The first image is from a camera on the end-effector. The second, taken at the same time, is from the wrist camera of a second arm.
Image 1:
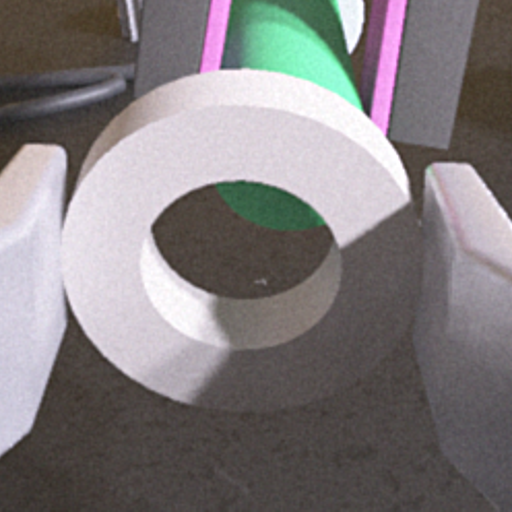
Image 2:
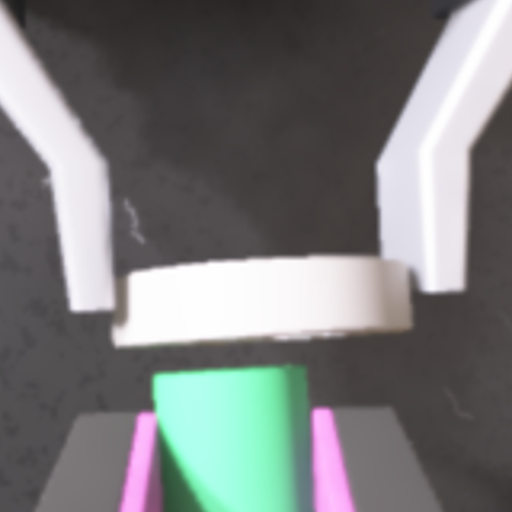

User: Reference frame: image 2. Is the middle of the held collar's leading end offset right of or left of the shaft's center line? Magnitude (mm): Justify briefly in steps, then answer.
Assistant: Leading end at [263, 338], shaft at [229, 370]
Gap along the axis ≈ 4.0 mm
Pushed straight on, it lands at [265, 367]
Its miss has a component of 35.6 px right
Scale that way ≈ 7.37 px/mm
Offset = 35.6 / 7.37 = 4.8 mm
Final answer: Right, 4.8 mm
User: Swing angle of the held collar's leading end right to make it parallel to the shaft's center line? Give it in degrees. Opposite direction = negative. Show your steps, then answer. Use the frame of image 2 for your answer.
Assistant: Leading end at [263, 338]
10 mm back along its center line: [258, 267]
If it were straight, that would be at [257, 267]
The difference has a component of 0.6 px right
At about 7.09 px/mm, that's 0.6 / 7.09 = 0.1 mm
Its rear end leans asin(0.1 / 10) = 1° that way, so its leading end points left
Final answer: 1
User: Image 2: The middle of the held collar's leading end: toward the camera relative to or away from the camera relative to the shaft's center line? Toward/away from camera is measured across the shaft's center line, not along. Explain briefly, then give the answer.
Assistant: Image 2: leading end at [263, 338], shaft at [229, 370]
Image 1: leading end at [242, 221], shaft at [290, 161]
Let g be the gap along the axis, d the offset away from image 2's camera, and s the offset to the right in image 2
s ≈ 4.8 mm
In image 2 it looks 4.1 mm out along the axis: 1.0 g + 0.01 d = 4.1
In image 1 it looks 6.9 mm out along the axis: 0.51 g + 0.84 d - 0.2 s = 6.9
Solving: g = 4.0 mm, d = 6.9 mm
Final answer: Away
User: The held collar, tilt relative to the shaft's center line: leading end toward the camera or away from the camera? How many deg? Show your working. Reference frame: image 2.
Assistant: If it were straight, the held collar would be seen about 91° from end-on
It's seen about 91° from end-on
Its rear end leans 91 - 91 = 0°
Final answer: 0°
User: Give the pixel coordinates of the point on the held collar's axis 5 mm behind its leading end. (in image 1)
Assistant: [241, 246]
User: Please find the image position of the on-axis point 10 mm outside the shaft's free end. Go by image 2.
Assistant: [224, 295]
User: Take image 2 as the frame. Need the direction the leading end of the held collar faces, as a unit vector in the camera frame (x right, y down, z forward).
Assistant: [0.06, 0.99, -0.16]
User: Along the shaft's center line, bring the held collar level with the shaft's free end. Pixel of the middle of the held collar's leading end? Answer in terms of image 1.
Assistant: [242, 203]
